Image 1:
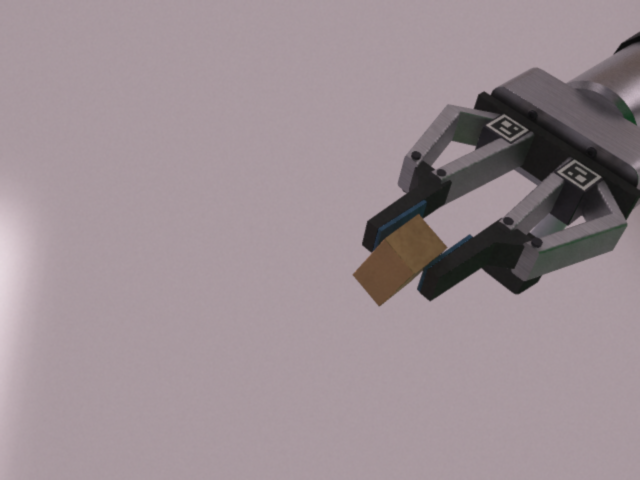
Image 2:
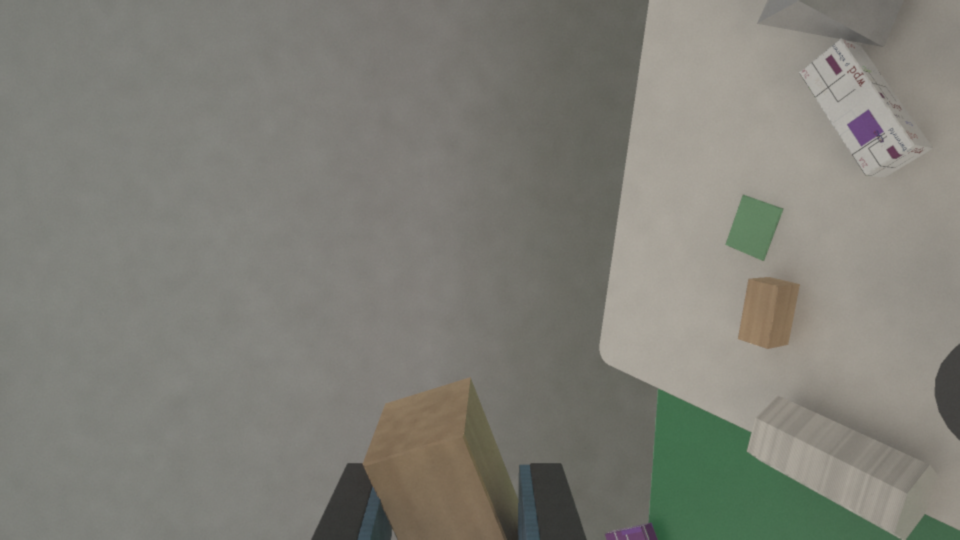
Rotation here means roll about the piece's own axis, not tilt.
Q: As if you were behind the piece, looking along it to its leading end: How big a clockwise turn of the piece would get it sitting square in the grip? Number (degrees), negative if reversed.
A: 20

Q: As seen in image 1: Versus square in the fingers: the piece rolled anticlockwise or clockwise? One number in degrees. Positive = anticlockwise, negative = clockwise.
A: -20
